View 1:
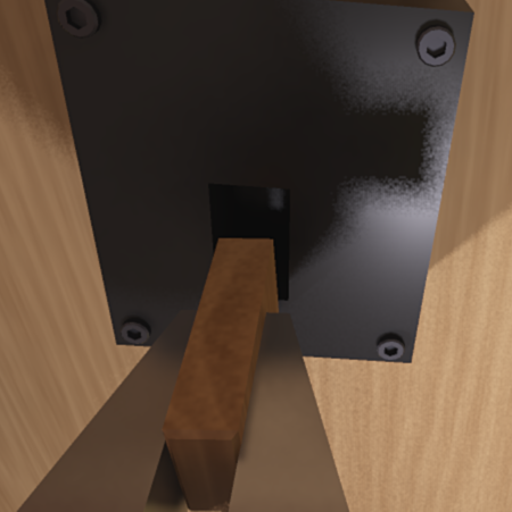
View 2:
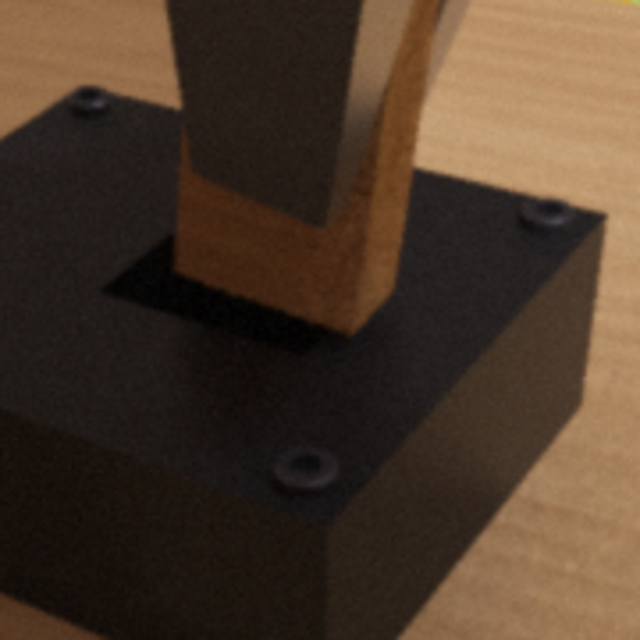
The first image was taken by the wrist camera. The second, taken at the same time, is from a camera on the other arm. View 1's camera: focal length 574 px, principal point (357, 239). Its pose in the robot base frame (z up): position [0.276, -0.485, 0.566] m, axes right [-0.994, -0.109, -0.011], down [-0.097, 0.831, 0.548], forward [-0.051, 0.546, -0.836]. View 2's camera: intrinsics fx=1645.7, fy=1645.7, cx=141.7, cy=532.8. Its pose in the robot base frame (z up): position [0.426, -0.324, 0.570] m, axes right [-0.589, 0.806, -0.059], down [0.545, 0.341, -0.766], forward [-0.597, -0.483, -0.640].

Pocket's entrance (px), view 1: (251, 245)
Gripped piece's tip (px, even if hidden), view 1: (251, 278)
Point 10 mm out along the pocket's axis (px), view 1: (242, 275)
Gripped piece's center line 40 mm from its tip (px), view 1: (214, 455)
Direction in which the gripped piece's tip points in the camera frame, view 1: [0.00, -0.63, 0.78]
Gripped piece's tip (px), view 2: (282, 287)
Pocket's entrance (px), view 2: (232, 291)
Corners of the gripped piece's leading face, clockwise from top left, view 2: (185, 276), (222, 242), (381, 298), (347, 335)
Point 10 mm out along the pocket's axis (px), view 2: (230, 214)
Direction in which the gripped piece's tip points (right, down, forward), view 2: [-0.03, 0.74, 0.67]
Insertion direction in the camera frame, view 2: [0.06, 0.77, 0.64]
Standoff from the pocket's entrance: 2.3 mm
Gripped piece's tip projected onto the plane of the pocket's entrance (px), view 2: (282, 304)
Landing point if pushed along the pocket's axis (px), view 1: (253, 271)
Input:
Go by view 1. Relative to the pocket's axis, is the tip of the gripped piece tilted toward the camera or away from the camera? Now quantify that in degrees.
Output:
Toward, 5°
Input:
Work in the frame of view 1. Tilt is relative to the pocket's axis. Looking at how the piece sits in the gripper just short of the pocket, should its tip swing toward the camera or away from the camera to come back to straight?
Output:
Its tip should swing 5° away from the camera.
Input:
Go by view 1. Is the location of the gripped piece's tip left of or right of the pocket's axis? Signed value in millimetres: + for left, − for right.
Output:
-1.9
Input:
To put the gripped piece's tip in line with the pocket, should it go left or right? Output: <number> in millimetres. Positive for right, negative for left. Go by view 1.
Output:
-1.9
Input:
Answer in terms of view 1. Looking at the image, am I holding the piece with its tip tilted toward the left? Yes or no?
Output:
Yes
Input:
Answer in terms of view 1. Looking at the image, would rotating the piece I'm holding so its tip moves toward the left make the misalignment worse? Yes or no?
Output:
Yes
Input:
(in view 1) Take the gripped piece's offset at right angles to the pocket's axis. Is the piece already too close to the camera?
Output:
No
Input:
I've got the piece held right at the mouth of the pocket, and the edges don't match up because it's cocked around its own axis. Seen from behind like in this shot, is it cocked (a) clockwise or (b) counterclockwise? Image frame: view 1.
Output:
b
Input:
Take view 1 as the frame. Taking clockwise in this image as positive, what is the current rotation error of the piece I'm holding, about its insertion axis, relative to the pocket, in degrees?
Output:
-3°
